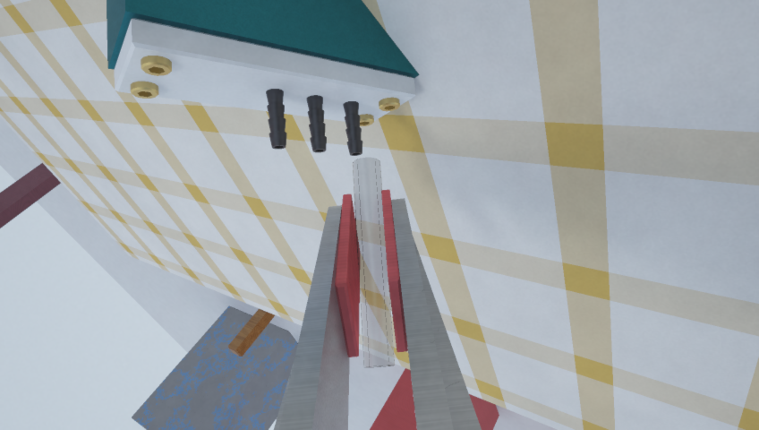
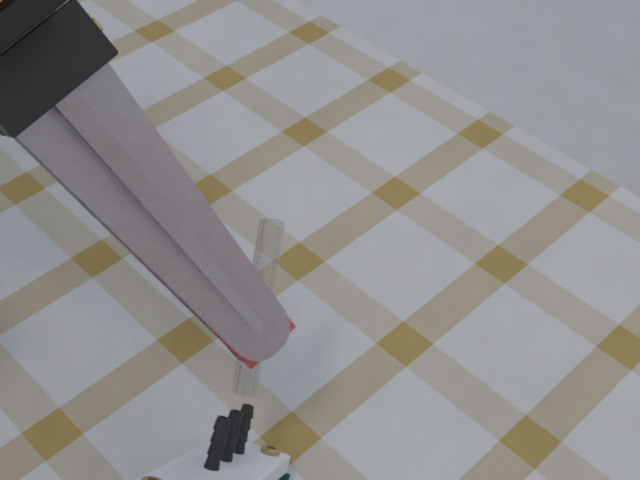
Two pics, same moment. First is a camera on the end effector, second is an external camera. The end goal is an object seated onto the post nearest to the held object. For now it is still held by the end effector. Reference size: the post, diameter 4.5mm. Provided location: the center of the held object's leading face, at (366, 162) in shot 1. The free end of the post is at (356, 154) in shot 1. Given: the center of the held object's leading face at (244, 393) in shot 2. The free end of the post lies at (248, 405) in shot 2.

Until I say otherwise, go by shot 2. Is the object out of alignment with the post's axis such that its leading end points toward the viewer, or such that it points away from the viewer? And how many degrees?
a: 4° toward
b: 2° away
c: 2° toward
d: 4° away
d

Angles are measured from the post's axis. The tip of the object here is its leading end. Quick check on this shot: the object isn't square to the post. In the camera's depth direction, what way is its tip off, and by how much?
Away from the camera, 4°

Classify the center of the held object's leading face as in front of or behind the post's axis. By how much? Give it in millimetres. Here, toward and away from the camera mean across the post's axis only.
behind, 2.0 mm

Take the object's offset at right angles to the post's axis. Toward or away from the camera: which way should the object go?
Toward the camera

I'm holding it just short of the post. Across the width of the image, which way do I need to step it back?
To the right.

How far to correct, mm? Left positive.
-2.1 mm

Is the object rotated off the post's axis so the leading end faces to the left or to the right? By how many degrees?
right, 4°

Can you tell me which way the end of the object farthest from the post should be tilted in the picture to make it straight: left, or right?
Right
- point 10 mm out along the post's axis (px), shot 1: (359, 189)
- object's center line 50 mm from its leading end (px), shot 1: (378, 352)
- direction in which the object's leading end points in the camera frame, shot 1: [-0.07, -0.97, 0.25]
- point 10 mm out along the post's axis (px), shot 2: (256, 373)
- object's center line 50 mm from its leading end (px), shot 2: (270, 230)
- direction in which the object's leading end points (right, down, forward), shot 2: [-0.17, 0.98, 0.09]
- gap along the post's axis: 2.9 mm
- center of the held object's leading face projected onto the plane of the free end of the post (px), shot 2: (241, 402)
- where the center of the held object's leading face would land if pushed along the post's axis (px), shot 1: (365, 151)
